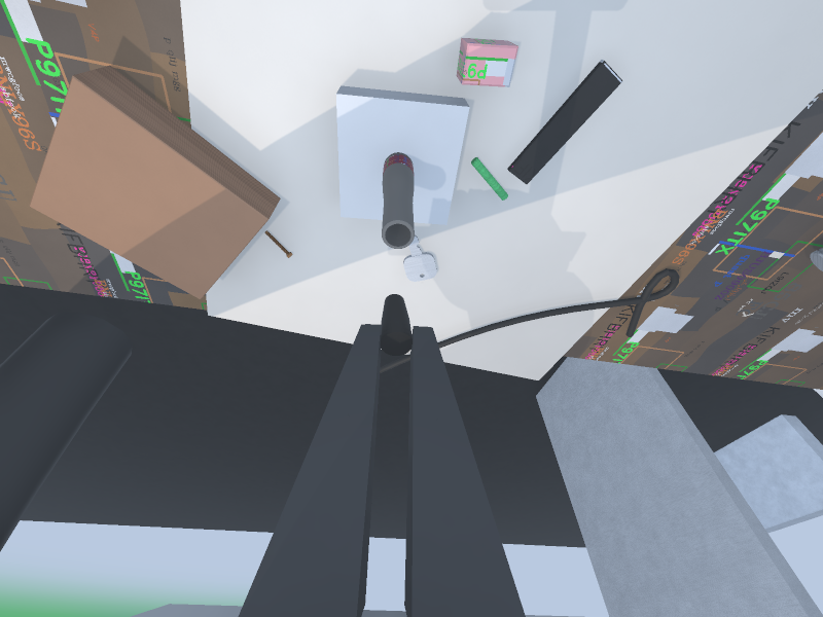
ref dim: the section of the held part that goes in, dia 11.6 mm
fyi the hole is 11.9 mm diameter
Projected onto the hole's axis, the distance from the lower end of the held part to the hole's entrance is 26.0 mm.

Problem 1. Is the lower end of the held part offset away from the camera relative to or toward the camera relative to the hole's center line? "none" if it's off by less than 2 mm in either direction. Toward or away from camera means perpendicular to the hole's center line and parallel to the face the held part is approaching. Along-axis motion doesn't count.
Away
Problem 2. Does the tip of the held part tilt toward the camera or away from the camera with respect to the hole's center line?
Away
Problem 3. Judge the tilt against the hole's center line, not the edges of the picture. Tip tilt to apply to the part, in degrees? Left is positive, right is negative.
-2.4°
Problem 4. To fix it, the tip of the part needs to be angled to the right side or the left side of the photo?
It needs to be angled to the right side.
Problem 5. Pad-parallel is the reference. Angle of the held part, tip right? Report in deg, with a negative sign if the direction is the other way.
-3.8
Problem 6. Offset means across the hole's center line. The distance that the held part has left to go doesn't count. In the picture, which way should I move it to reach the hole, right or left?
right
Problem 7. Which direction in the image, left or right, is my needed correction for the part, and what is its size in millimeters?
Right, 1.3 mm
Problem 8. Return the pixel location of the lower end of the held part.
(394, 302)
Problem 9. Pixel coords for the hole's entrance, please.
(398, 235)
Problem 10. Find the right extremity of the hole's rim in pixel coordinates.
(411, 235)
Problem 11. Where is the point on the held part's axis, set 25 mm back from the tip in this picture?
(396, 341)
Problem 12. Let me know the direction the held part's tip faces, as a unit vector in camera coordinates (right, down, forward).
[-0.05, -0.61, 0.79]
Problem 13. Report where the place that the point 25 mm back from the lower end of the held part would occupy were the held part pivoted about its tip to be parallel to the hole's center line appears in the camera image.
(393, 345)
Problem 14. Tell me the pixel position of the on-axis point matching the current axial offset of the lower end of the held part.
(397, 269)
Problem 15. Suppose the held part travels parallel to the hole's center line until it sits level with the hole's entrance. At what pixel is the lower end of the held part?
(395, 266)
